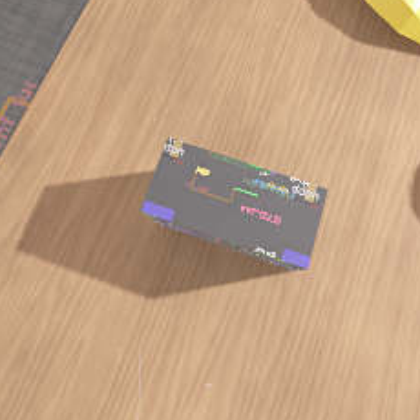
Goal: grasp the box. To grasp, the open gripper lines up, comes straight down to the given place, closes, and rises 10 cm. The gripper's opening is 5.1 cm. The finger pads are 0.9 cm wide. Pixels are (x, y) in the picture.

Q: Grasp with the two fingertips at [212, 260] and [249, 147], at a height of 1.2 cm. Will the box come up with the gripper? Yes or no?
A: Yes
